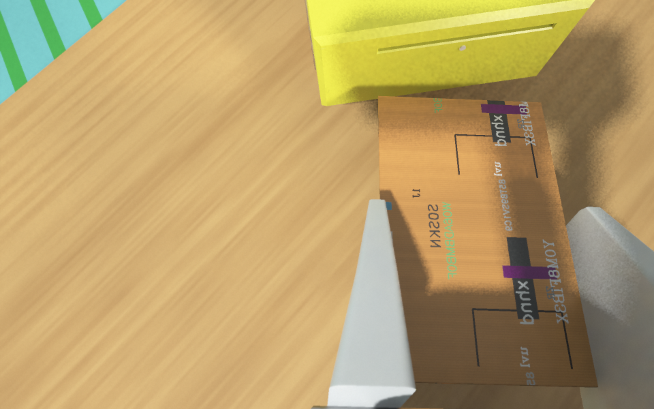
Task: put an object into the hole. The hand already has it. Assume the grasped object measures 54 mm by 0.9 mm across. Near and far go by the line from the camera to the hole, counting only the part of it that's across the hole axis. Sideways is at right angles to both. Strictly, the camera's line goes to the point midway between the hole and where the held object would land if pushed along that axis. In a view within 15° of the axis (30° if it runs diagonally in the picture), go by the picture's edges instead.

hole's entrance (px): (466, 38)
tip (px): (459, 99)
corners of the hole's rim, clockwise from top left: (381, 49), (551, 24), (549, 28), (380, 52)
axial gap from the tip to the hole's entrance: 13.2 mm
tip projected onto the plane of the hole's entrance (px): (450, 65)
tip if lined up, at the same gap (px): (476, 75)

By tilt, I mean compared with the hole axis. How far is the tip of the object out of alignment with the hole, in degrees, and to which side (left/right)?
6 degrees, right

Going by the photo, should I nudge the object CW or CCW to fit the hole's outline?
Nudge it 4° CCW.

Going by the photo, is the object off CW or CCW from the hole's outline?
It's off 4° CW.

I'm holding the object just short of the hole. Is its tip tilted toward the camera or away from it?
Away from the camera.

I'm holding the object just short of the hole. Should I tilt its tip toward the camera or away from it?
Toward the camera.

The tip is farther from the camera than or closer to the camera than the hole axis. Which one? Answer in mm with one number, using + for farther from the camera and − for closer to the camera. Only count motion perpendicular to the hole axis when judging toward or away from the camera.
11.2

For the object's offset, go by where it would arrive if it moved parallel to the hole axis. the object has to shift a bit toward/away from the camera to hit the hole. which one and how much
toward, 11.2 mm
